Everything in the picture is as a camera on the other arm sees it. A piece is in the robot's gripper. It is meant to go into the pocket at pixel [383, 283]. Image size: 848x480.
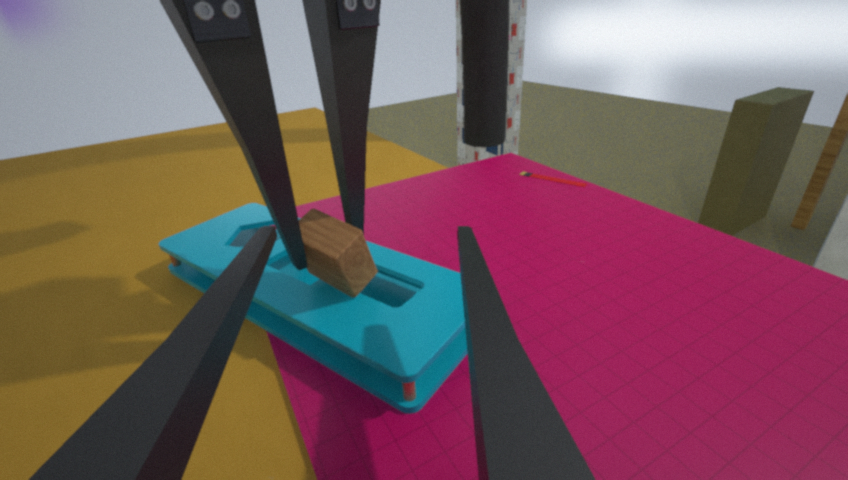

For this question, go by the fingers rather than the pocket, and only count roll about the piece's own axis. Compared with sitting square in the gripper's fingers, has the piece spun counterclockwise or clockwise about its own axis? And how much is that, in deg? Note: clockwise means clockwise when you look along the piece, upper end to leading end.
16° counterclockwise

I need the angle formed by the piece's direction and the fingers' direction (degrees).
20

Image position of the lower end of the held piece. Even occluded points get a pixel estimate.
x=342, y=271

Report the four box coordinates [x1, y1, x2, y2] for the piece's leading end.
[308, 248, 377, 298]

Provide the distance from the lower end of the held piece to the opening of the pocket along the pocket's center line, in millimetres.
5

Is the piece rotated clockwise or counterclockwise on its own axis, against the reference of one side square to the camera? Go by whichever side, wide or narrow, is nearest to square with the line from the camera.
counterclockwise

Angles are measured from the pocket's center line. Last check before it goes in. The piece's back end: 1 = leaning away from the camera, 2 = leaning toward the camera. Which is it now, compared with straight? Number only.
2

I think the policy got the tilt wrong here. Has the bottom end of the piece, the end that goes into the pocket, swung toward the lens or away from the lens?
away

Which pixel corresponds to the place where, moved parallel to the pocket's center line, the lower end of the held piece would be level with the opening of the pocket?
x=344, y=280

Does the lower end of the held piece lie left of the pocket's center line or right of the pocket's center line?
left

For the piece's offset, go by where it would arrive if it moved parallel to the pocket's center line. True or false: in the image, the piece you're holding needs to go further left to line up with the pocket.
False

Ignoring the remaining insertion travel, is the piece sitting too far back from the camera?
Yes.

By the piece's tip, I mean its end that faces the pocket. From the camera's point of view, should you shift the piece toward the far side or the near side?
The near side

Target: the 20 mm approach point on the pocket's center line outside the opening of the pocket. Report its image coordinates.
x=378, y=249

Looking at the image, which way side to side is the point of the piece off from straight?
Right

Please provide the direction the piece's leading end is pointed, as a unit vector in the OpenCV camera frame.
[0.15, 0.65, 0.74]
